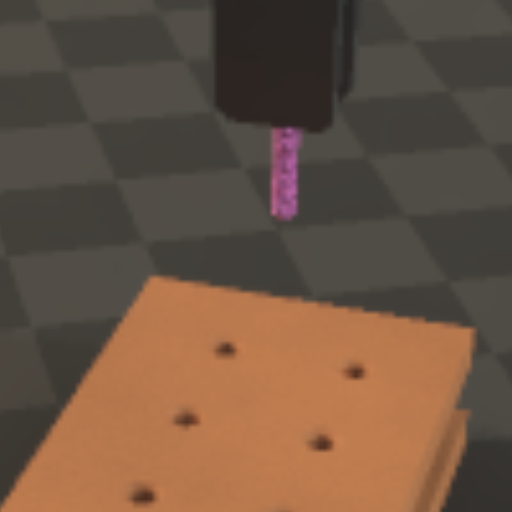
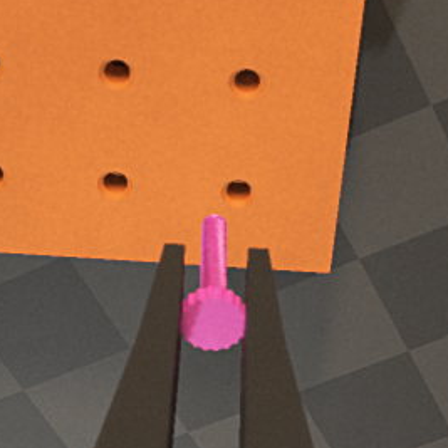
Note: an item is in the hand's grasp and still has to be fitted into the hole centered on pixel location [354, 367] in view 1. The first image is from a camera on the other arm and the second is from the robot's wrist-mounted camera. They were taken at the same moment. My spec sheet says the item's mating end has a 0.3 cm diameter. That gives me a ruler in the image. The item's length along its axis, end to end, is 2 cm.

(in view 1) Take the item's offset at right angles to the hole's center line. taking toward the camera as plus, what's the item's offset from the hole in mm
+1.0 mm

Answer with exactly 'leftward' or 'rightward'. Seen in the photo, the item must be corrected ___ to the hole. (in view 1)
rightward

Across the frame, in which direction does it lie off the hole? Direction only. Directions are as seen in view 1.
left

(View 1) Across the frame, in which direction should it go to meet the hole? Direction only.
right
